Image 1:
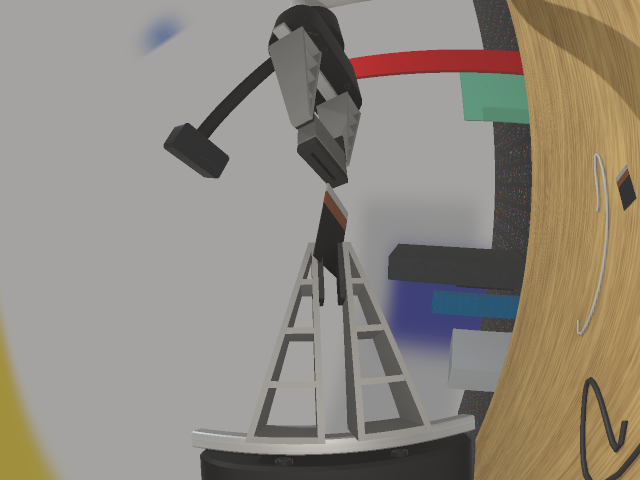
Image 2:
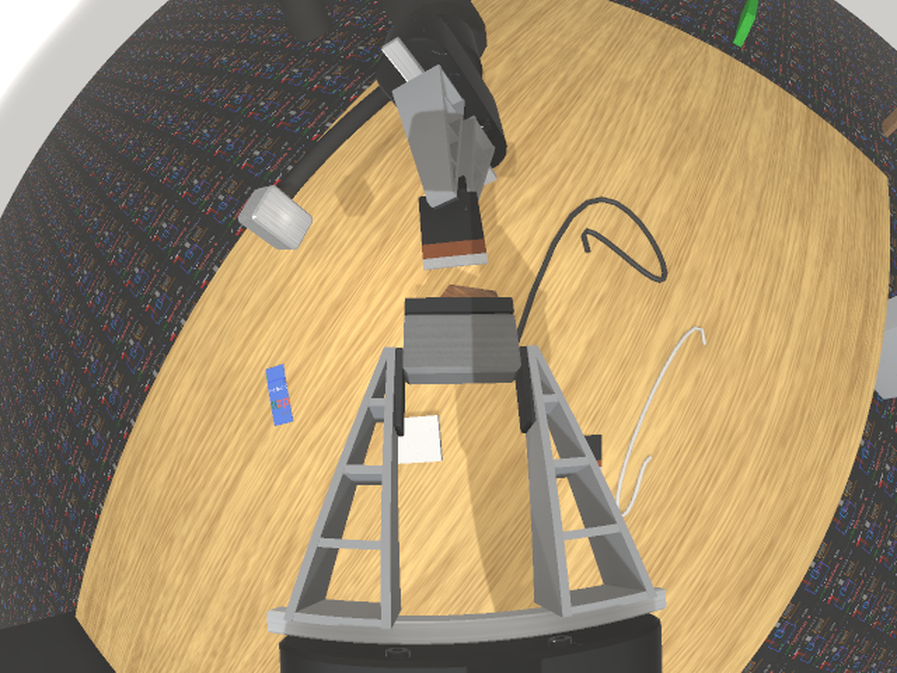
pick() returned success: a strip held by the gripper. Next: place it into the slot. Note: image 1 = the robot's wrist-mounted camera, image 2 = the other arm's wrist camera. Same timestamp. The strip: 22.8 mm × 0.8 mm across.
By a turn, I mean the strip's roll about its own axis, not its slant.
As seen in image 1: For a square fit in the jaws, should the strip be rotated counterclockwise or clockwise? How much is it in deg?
28 deg clockwise
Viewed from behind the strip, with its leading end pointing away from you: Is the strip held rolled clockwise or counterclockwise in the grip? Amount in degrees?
28 deg counterclockwise
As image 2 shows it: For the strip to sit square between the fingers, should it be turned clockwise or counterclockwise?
Counterclockwise
